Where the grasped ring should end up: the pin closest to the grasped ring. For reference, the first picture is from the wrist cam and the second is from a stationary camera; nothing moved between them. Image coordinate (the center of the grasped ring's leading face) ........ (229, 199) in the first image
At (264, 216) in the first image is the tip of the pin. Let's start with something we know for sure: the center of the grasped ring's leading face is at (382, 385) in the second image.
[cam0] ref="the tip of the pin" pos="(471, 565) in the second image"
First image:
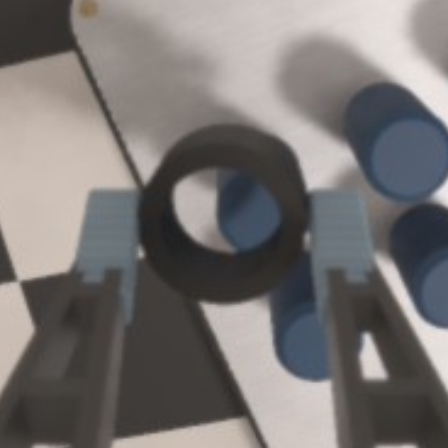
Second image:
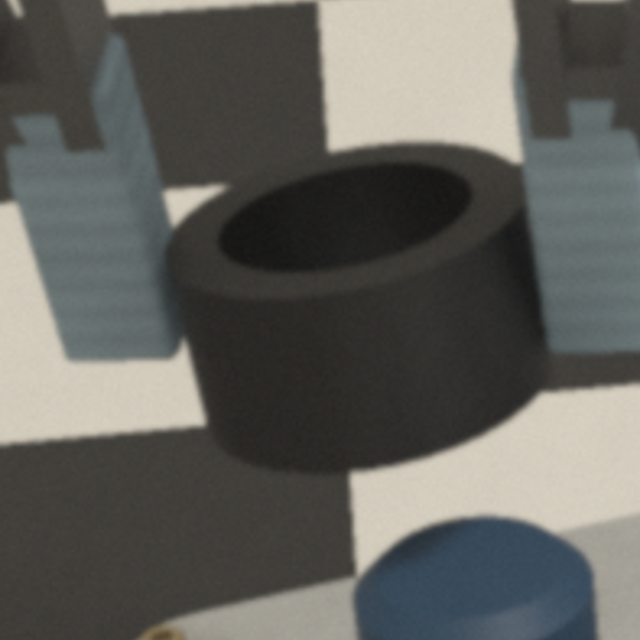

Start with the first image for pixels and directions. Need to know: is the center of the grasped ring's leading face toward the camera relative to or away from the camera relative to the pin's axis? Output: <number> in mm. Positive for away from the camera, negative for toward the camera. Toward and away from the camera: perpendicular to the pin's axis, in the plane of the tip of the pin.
-8

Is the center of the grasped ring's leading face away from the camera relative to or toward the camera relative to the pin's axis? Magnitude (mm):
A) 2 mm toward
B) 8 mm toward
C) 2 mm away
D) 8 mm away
B

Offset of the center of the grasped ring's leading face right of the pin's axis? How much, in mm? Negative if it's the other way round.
-7

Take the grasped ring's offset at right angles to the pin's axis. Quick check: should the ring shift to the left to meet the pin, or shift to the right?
It should shift to the right.

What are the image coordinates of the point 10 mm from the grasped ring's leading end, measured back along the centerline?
(223, 216)

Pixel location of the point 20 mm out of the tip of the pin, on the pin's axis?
(269, 251)

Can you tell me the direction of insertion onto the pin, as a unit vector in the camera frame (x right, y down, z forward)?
[0.00, -0.33, 0.94]

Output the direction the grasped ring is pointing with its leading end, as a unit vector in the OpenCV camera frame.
[0.10, -0.33, 0.94]

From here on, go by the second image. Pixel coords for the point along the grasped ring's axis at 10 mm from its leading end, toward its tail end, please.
(358, 275)

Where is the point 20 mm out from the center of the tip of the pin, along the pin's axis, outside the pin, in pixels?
(450, 343)

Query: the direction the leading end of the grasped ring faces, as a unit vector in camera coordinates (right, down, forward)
[0.15, 0.90, 0.40]

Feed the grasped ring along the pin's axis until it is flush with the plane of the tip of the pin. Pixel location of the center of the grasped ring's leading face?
(397, 519)

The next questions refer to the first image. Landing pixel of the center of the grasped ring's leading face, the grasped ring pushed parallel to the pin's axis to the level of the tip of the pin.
(228, 180)
